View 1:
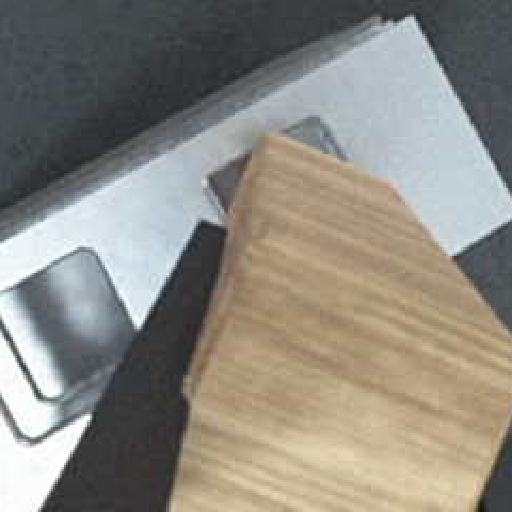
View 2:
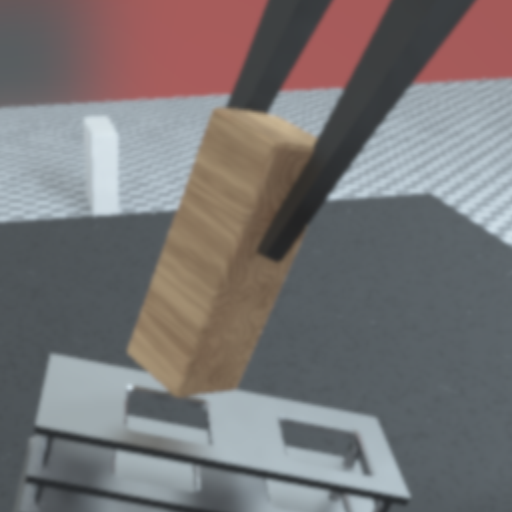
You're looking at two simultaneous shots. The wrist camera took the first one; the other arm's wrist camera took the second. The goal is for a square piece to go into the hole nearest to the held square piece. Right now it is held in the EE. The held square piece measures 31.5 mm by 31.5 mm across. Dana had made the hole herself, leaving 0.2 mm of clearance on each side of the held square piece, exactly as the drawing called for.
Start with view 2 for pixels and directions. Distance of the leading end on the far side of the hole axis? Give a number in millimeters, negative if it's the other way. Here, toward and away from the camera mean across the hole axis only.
0.2
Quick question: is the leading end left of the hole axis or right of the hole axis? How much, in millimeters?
0.0 mm
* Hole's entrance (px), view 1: (292, 207)
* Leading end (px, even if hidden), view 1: (301, 223)
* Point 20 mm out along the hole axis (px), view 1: (302, 224)
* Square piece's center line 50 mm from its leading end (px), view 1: (313, 303)
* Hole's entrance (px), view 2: (169, 413)
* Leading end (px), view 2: (180, 372)
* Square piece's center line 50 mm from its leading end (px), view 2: (230, 246)
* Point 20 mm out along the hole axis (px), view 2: (182, 367)
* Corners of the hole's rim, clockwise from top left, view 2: (128, 385), (208, 401), (213, 444), (126, 427)
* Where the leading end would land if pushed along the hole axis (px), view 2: (169, 413)
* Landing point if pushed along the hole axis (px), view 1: (292, 208)
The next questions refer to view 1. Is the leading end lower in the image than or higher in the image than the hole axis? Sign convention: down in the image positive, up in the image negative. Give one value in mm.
0.2
